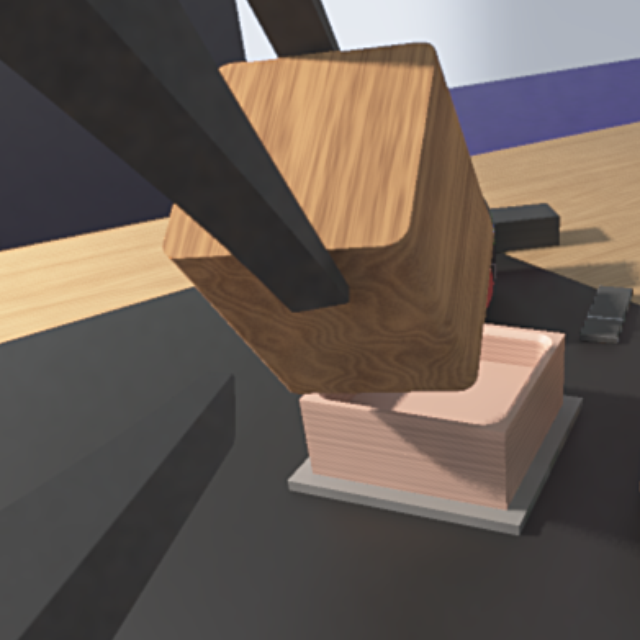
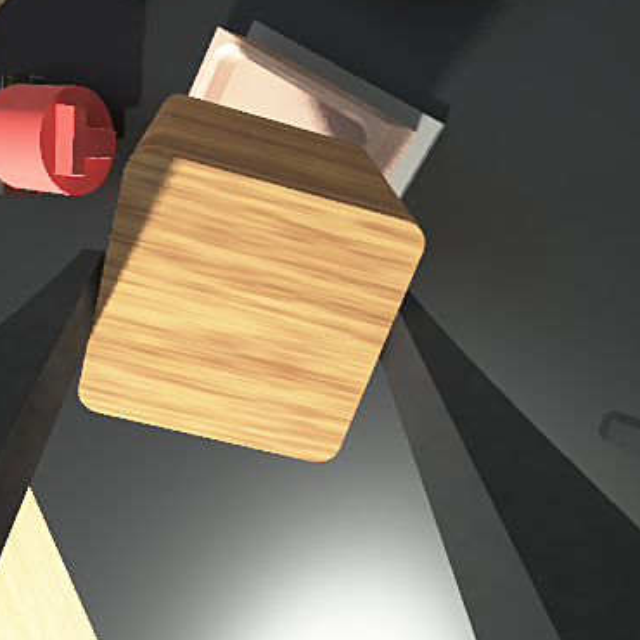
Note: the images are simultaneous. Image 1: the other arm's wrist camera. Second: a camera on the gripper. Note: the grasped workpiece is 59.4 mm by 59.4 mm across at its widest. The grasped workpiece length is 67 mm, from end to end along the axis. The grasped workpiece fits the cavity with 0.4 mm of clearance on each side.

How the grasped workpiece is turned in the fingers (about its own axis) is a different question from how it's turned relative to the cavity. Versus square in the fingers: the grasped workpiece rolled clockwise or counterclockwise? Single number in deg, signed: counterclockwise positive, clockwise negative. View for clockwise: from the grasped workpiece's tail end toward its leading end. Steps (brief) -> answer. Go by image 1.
Across its leading end, its midline runs from (301, 309) to (486, 301)
Square in the fingers, that would run from (299, 322) to (486, 288)
So it's rolled about 9° clockwise
Answer: -9
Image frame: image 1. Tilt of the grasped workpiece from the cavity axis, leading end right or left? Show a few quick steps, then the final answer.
Leading end at (391, 305)
50 mm back along its center line: (328, 194)
If it were straight, that would be at (374, 133)
The difference has a component of 46.7 px left
At about 3.88 px/mm, that's 46.7 / 3.88 = 12.0 mm
Its tail end leans asin(12.0 / 50) = 14° that way, so its leading end points right
Answer: right
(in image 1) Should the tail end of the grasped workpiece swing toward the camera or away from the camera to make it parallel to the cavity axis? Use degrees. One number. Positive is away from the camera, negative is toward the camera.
31
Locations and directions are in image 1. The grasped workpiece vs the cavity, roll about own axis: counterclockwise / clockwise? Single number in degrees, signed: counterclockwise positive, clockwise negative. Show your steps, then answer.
Across its leading end, its midline runs from (301, 309) to (486, 301)
Matched to the cavity, that would run from (305, 296) to (483, 316)
So it's rolled about 10° counterclockwise
Answer: 10
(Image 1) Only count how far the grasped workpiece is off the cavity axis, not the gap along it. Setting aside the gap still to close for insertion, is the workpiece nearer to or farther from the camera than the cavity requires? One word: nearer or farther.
nearer
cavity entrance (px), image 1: (439, 364)
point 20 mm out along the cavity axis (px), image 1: (436, 310)
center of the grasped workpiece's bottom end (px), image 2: (242, 219)
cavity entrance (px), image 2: (251, 170)
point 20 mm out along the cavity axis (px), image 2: (219, 169)
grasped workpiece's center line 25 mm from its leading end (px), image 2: (242, 250)
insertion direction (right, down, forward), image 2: [0.50, -0.15, 0.85]
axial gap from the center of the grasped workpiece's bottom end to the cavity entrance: 28.7 mm
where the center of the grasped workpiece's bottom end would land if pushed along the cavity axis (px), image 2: (285, 216)
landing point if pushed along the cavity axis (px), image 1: (399, 388)
